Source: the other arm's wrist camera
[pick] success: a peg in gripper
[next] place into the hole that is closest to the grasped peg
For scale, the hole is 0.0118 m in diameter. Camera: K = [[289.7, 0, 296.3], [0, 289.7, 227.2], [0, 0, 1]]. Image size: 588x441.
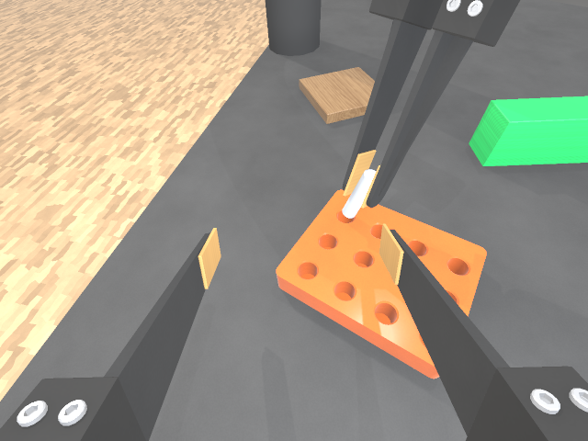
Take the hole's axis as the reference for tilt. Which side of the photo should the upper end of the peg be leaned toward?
The left.

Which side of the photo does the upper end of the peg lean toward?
The right.
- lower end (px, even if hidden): (348, 213)
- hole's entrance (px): (345, 215)
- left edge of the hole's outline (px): (337, 214)
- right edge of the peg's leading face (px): (353, 215)
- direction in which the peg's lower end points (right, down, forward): [-0.21, 0.54, 0.82]
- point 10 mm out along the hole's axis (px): (347, 205)
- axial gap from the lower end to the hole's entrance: 3.6 mm
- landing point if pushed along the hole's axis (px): (347, 216)
